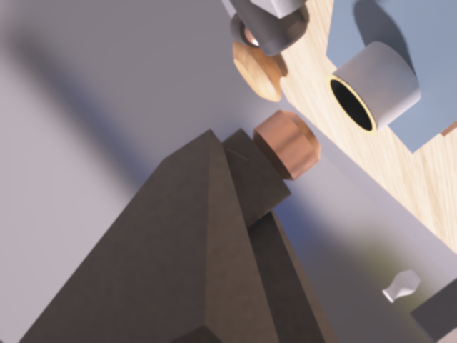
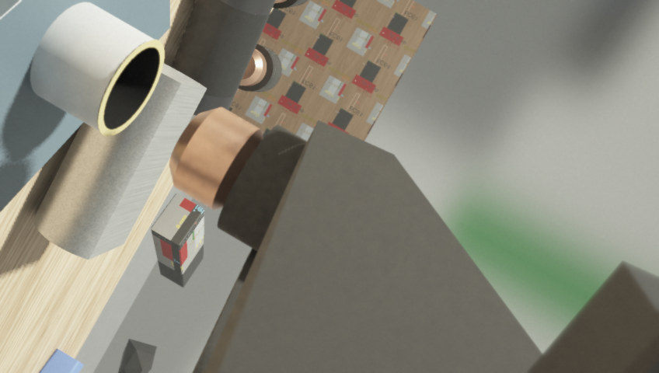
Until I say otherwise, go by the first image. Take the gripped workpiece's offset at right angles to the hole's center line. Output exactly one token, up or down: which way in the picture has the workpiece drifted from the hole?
up
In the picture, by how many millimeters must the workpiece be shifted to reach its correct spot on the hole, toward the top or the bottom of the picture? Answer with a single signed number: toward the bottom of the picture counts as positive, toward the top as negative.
+2.2 mm
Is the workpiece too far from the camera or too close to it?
Too close to the camera, by 2.6 mm.
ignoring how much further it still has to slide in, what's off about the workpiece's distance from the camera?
it's too close
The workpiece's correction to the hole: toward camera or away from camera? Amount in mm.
Away from camera, 2.6 mm.
